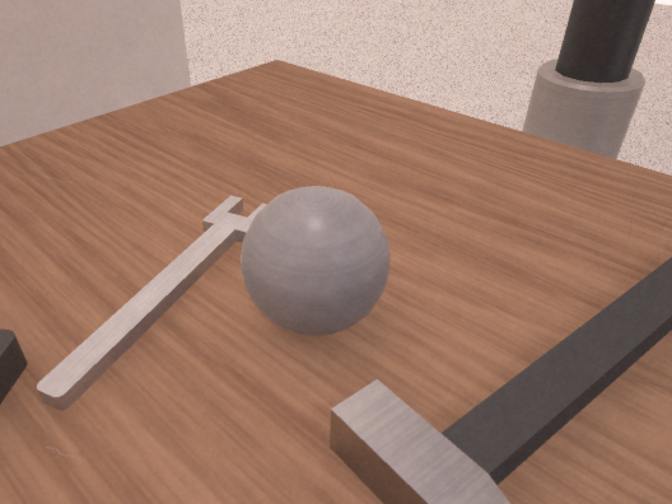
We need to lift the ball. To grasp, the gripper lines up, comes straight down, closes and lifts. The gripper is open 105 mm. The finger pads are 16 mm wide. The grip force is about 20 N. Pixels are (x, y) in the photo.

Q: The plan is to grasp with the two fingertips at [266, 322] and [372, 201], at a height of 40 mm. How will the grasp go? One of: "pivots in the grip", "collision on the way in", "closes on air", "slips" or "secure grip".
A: secure grip
